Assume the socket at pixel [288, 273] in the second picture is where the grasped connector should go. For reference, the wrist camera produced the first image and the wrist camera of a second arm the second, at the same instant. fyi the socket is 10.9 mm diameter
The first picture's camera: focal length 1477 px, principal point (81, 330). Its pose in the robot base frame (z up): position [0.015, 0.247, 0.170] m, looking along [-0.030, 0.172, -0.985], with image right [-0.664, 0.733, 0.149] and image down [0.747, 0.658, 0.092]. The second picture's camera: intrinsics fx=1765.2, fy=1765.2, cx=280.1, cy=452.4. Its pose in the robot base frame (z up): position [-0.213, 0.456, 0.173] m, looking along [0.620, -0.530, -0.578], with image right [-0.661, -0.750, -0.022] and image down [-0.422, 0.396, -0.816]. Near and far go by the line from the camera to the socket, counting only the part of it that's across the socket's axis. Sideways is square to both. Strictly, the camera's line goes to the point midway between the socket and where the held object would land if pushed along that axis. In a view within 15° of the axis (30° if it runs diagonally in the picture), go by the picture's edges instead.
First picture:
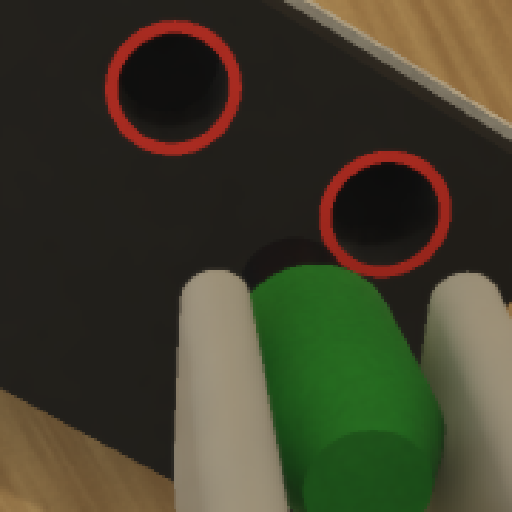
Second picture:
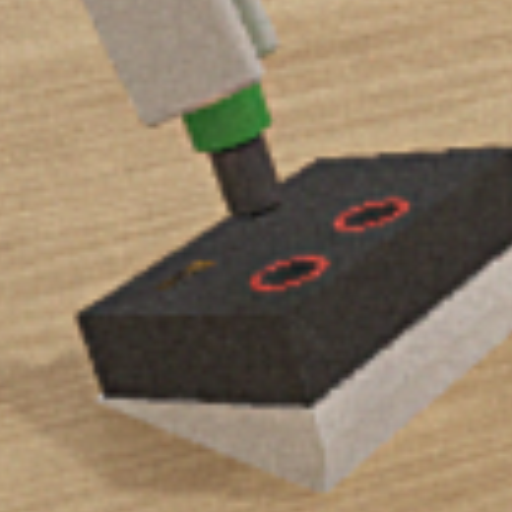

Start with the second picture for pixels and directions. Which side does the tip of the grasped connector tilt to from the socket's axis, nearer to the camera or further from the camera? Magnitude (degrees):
Further, 1 deg
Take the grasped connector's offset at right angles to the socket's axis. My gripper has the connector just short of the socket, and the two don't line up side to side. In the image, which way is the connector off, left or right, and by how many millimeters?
Left, 2 mm
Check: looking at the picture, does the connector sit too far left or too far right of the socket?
Too far left
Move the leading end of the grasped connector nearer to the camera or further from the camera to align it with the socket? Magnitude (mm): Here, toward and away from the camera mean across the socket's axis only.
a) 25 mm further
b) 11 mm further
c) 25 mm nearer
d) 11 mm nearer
d
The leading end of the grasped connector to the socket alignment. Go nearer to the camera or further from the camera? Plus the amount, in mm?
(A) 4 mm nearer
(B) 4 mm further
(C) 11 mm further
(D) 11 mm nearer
D
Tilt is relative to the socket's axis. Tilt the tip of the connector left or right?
Left
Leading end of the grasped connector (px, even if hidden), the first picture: (289, 281)
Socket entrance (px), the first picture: (385, 214)
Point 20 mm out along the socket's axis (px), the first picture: (426, 280)
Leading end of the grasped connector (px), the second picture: (258, 211)
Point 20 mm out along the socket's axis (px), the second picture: (255, 160)
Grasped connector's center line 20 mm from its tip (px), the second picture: (220, 101)
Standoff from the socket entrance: 9 mm
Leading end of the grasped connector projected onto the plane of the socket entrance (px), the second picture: (272, 257)
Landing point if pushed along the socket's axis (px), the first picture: (279, 253)
